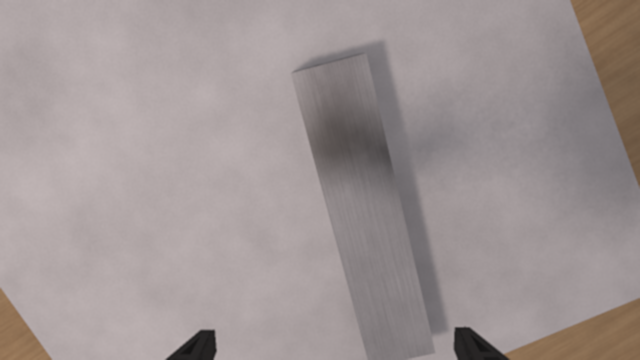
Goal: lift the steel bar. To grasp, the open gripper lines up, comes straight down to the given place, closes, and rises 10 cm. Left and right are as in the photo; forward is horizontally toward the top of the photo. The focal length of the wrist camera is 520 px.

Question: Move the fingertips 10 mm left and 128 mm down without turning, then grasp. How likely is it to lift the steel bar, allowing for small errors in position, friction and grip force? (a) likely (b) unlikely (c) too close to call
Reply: b

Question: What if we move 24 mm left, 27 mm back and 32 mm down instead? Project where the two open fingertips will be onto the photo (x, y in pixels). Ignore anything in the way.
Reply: [175, 355] and [366, 353]

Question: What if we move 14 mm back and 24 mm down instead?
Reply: [232, 336] and [436, 334]

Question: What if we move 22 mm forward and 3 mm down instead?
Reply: [214, 272] and [456, 269]

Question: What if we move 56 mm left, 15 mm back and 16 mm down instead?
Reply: [69, 350] and [278, 348]
